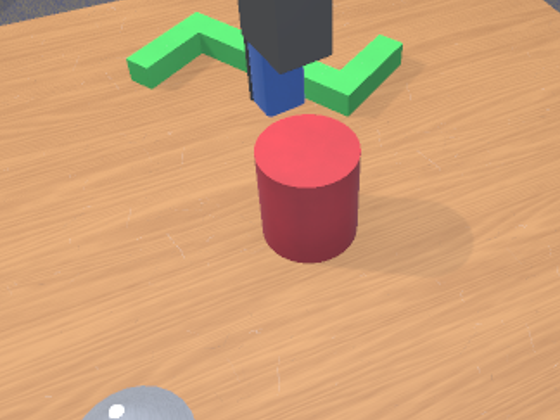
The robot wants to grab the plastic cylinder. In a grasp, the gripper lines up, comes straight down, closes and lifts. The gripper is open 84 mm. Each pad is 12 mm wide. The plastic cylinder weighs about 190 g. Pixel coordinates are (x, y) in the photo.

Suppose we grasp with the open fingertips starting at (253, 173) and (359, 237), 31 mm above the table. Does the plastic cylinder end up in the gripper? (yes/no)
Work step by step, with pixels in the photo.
Way in: clear.
The fingers overlap it by 38 mm from their tips.
Width at the pads: 60 mm
Once gripped, the pads press on it about 10° from head-on.
Weight: about 190 g
Center of mass: (308, 189), 9 mm horizontally from the middle of where it's gripped
The pads can hold that.
Answer: yes
